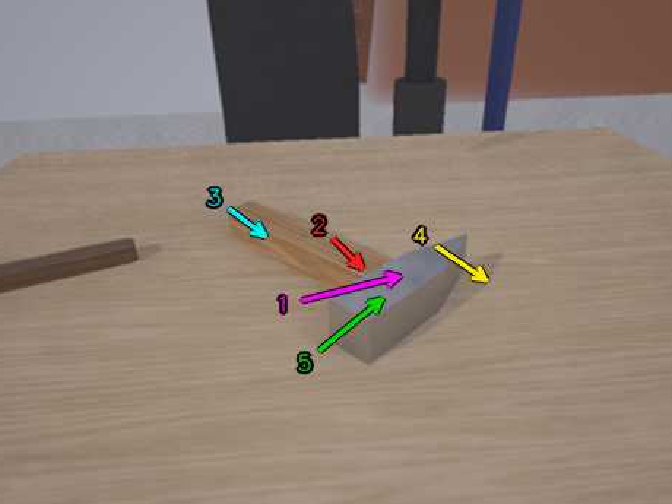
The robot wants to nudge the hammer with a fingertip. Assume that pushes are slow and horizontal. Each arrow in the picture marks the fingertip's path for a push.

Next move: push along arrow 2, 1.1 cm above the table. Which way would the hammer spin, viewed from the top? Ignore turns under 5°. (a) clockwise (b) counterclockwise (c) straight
b
